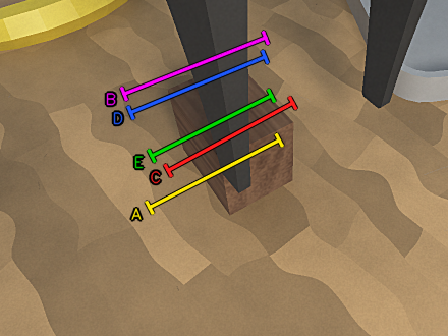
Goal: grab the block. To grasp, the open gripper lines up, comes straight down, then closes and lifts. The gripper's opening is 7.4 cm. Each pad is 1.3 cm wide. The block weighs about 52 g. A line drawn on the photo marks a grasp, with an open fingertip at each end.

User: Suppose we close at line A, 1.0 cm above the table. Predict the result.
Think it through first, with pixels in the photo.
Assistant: Open fingertips: [149, 207] and [279, 140]
Way in: clear.
The fingers overlap it by 3.4 cm from their tips.
Width at the pads: 3.7 cm
Once gripped, the pads press on it head-on.
Weight: about 52 g
Center of mass: [232, 136], 0.6 cm horizontally from the middle of where it's gripped
The pads can hold that.
Answer: It's held firmly, and lifts cleanly.
